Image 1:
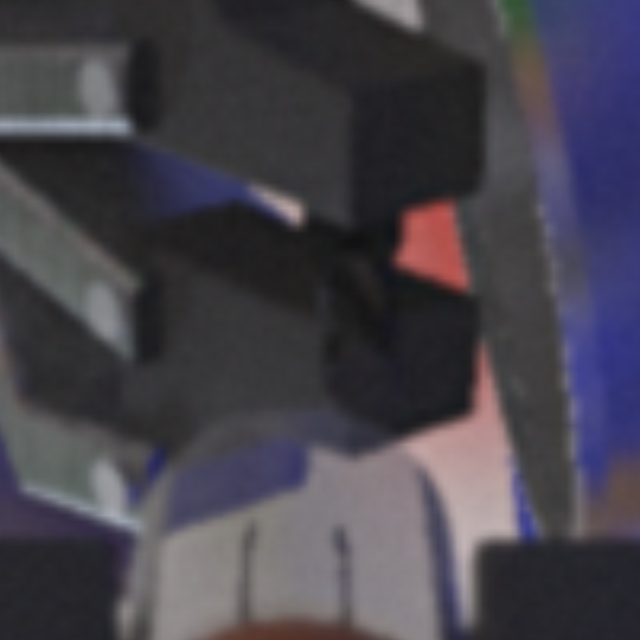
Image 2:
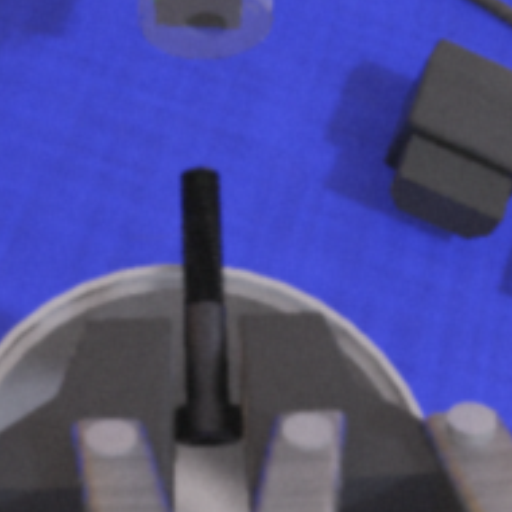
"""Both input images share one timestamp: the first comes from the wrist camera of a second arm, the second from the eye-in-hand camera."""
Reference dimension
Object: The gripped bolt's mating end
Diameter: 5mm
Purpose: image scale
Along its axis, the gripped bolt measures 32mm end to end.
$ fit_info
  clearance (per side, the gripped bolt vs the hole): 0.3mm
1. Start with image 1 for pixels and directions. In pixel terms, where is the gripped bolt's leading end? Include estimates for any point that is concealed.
(364, 386)
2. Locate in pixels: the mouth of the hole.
(295, 548)
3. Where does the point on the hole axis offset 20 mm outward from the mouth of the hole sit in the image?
(295, 397)
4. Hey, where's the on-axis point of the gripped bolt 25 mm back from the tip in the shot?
(354, 245)
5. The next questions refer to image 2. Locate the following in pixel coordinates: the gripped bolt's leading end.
(199, 174)
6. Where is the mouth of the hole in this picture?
(206, 25)
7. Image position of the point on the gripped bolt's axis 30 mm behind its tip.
(208, 425)
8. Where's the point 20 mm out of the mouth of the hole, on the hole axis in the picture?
(211, 169)
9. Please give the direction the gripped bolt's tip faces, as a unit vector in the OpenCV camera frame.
[-0.04, -0.91, 0.41]
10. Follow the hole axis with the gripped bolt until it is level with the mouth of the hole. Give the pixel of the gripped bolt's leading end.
(195, 44)
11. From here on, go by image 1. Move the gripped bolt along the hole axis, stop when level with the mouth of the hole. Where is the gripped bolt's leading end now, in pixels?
(373, 526)
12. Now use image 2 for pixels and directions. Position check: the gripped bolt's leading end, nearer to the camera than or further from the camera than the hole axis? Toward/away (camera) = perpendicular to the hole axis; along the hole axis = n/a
further
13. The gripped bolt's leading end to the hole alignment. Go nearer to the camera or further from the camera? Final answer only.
nearer
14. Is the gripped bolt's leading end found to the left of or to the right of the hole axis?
left
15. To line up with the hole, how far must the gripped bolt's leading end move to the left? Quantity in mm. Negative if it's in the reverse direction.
-1.4
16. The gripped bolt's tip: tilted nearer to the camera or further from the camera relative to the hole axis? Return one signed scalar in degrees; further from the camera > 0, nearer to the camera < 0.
0
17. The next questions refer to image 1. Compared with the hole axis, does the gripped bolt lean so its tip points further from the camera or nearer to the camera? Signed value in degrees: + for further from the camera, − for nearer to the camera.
0
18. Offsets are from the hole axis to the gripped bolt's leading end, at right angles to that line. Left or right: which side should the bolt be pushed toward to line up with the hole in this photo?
left
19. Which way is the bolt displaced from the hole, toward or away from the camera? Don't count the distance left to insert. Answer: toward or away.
toward
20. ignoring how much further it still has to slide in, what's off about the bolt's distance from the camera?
it's too close
